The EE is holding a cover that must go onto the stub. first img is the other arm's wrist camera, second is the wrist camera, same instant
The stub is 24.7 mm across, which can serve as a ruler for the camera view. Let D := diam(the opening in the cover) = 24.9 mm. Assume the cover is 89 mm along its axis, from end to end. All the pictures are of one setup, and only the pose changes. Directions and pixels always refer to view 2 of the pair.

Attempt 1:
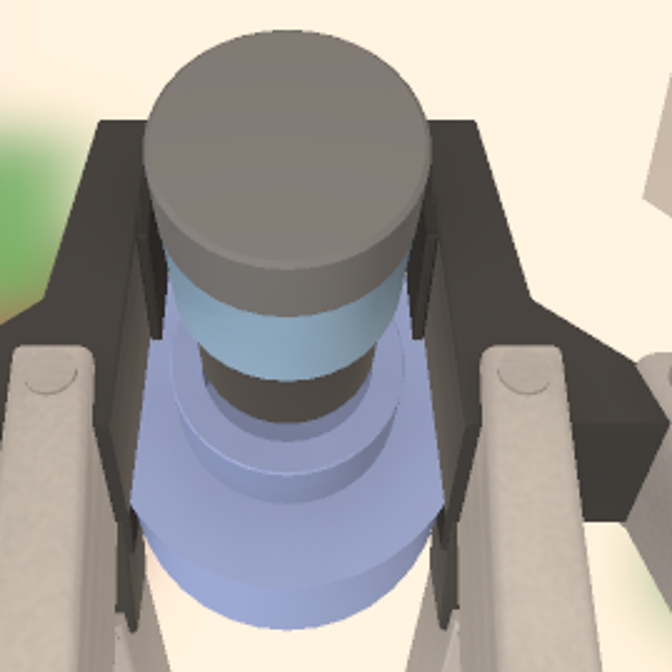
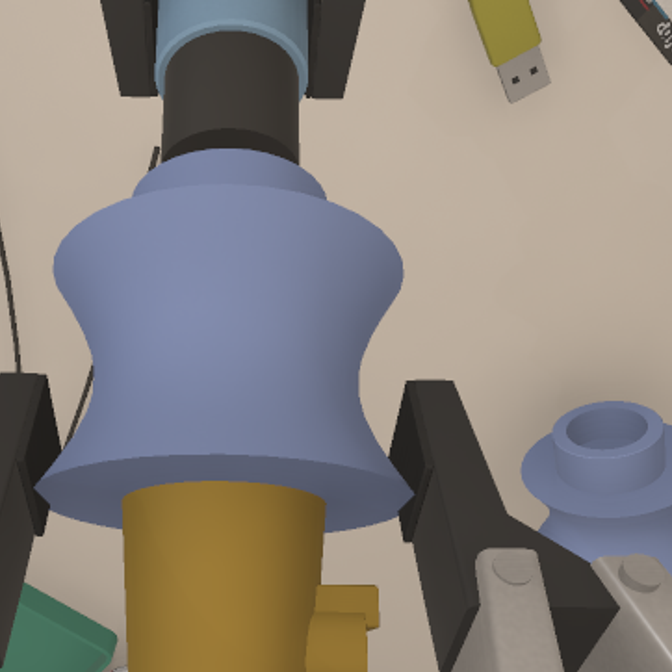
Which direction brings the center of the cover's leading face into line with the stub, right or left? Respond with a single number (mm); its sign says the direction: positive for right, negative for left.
0.0
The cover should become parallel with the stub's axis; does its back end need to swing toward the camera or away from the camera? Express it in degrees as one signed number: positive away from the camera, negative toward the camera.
0
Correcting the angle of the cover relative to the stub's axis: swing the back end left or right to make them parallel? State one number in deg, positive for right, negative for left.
0
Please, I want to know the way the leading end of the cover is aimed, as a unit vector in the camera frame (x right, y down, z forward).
[0.02, -0.96, 0.29]
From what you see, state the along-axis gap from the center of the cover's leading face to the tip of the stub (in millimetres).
7.2 mm

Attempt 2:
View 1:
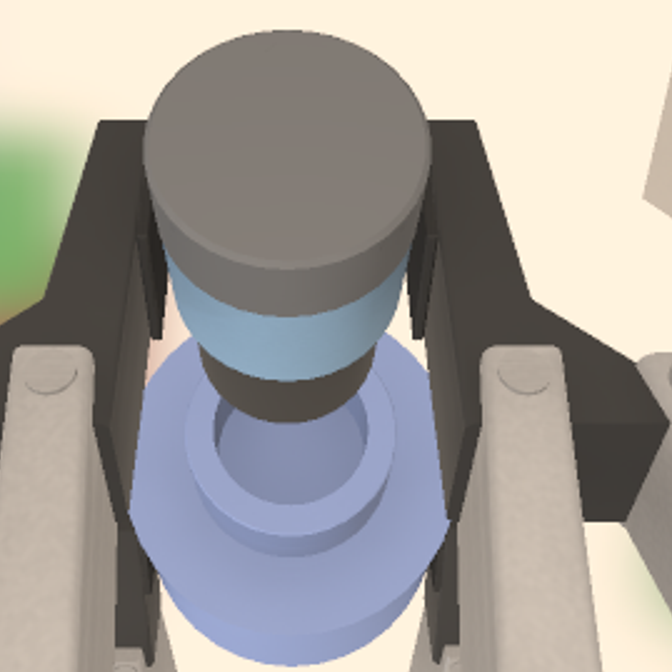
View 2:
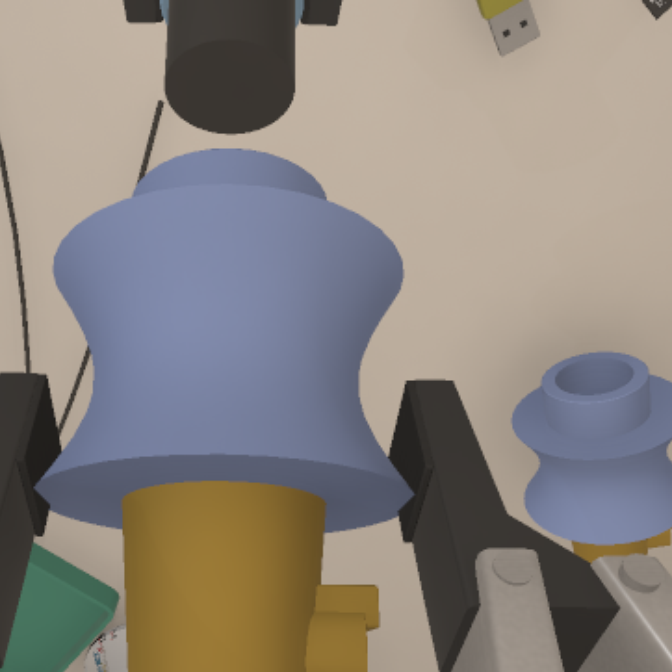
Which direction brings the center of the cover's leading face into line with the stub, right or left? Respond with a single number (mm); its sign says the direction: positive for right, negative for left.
-0.5
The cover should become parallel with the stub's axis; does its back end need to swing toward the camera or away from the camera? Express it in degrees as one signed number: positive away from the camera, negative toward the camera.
0
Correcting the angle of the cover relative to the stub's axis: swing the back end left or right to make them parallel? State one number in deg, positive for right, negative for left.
0
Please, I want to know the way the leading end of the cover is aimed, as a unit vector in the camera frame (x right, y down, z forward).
[0.02, -0.96, 0.29]
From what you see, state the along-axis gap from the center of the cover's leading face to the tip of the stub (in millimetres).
28.1 mm

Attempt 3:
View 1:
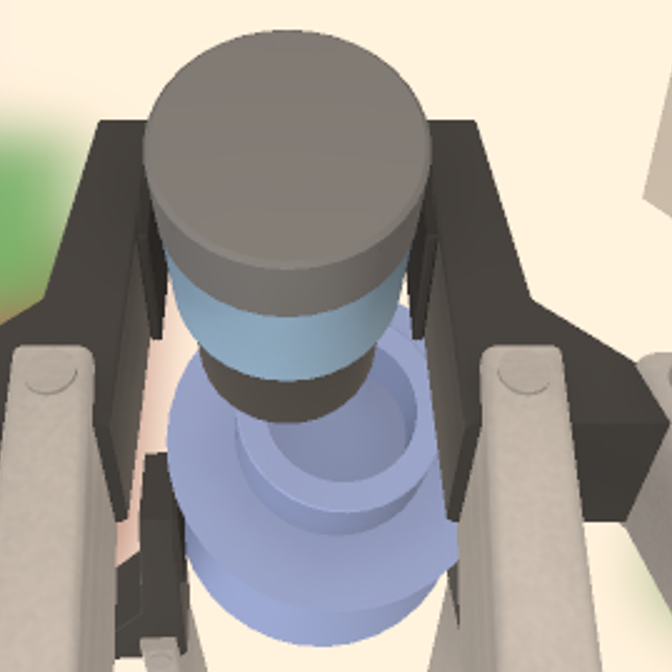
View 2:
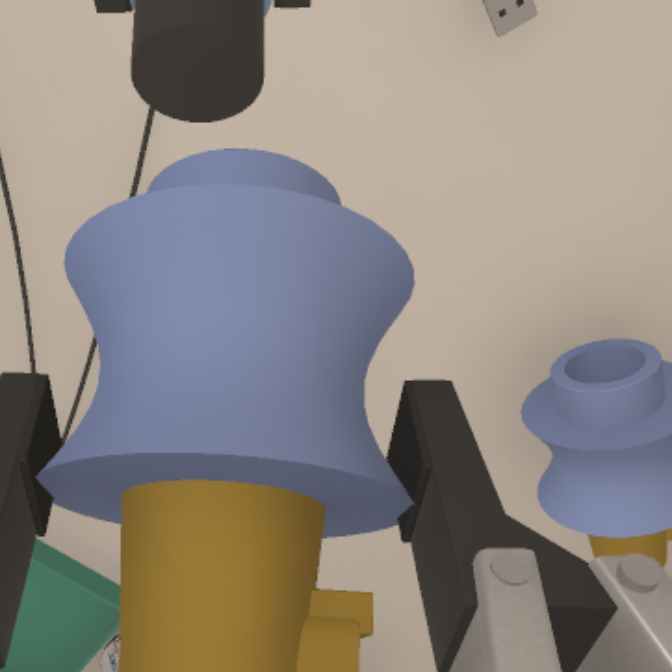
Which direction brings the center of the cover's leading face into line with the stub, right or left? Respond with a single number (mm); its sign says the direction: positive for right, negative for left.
-8.7
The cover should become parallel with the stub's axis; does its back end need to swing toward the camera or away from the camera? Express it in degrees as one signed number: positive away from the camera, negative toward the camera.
0
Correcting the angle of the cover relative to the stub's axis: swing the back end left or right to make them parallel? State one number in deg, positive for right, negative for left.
3
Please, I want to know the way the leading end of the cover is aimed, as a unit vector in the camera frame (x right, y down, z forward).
[0.07, -0.96, 0.28]
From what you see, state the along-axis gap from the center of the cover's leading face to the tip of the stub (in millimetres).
28.3 mm

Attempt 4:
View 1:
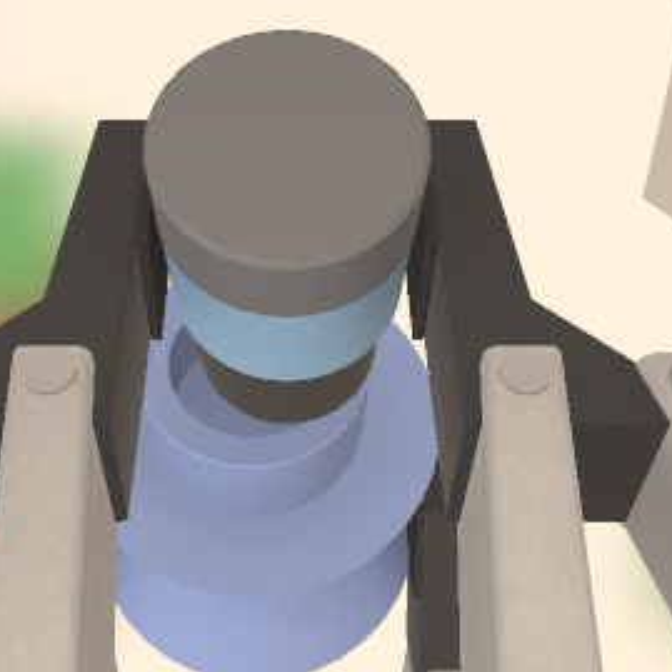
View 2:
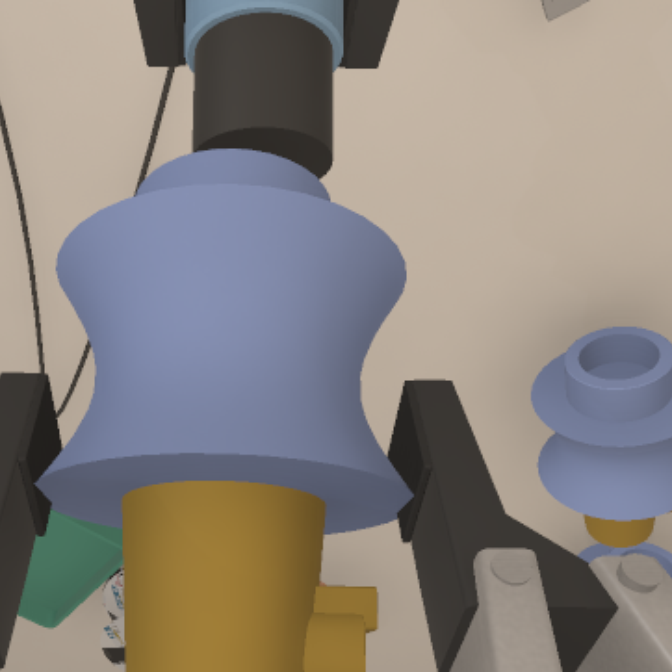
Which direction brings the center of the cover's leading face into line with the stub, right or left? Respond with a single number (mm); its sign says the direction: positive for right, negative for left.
5.0
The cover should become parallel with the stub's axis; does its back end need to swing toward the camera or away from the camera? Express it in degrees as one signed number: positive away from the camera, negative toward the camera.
10
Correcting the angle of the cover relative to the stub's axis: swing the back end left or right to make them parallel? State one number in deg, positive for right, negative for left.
0
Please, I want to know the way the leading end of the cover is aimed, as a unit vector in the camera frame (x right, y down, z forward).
[0.03, -0.96, 0.29]
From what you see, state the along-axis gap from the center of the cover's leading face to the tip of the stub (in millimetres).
8.7 mm

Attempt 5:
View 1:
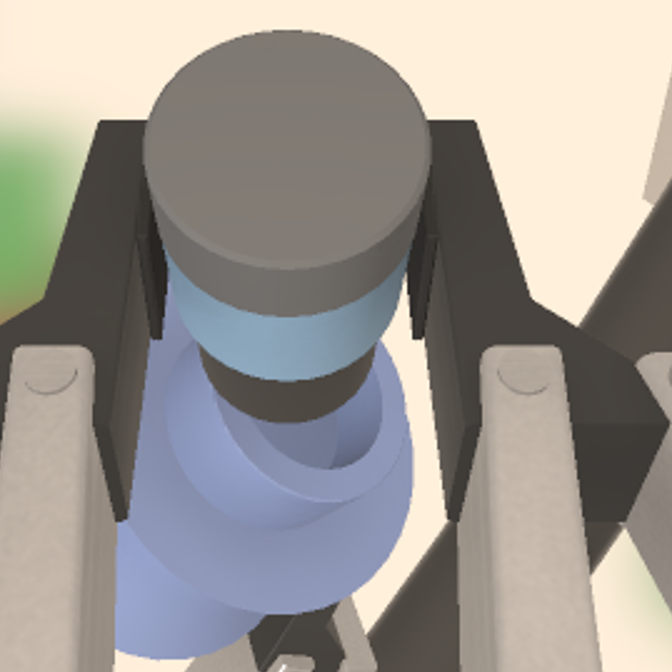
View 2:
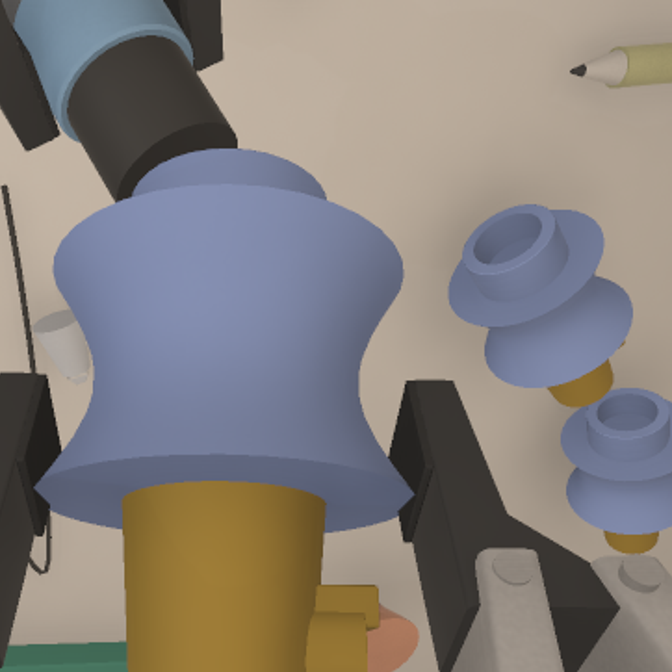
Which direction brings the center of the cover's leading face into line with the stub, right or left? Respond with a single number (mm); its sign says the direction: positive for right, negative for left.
-4.3
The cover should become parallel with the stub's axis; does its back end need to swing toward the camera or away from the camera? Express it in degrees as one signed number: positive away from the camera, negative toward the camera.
12
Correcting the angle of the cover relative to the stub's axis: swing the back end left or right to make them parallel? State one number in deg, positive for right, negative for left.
28
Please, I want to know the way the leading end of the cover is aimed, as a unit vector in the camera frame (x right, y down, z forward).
[0.02, -0.96, 0.29]
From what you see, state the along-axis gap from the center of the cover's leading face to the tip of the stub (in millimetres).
12.0 mm

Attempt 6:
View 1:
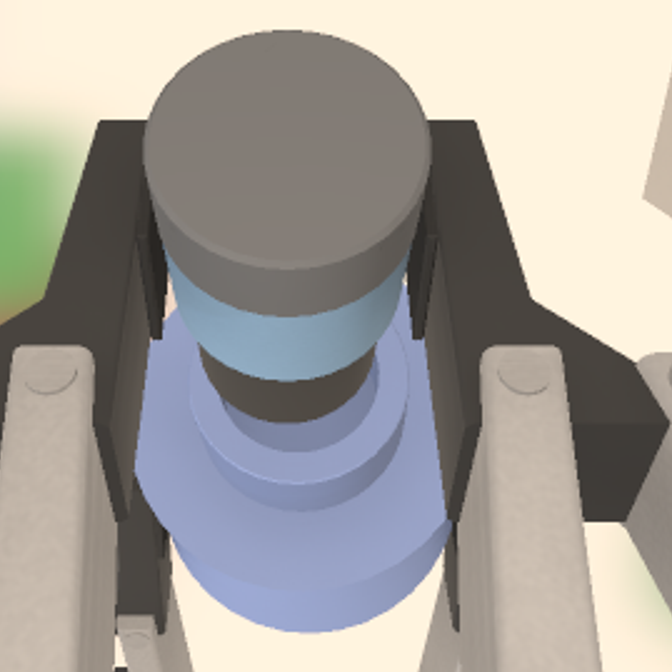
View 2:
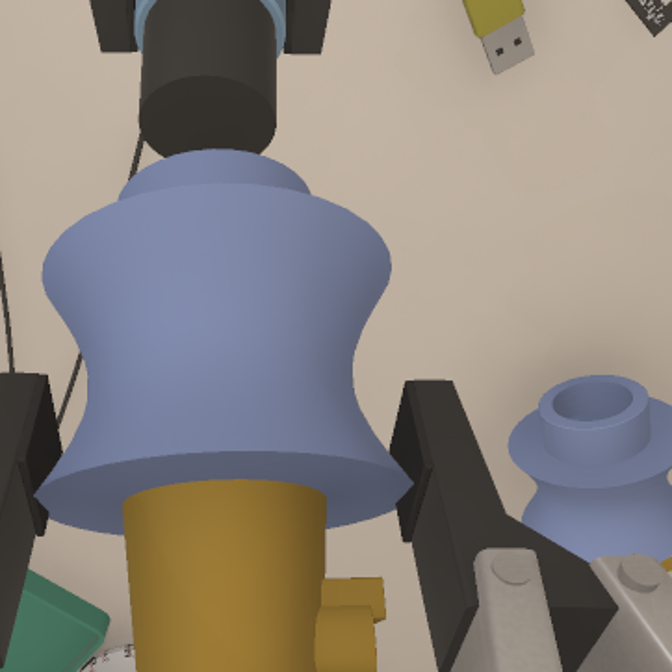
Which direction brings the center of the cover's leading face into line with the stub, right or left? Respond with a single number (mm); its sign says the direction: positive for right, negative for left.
-1.7
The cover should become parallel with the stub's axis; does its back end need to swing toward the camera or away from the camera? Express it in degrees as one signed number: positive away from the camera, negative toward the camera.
1
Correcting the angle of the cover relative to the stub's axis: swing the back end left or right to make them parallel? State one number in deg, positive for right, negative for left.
-3
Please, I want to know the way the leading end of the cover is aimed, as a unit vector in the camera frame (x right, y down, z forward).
[-0.03, -0.95, 0.30]
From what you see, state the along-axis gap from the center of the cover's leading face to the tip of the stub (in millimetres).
16.7 mm
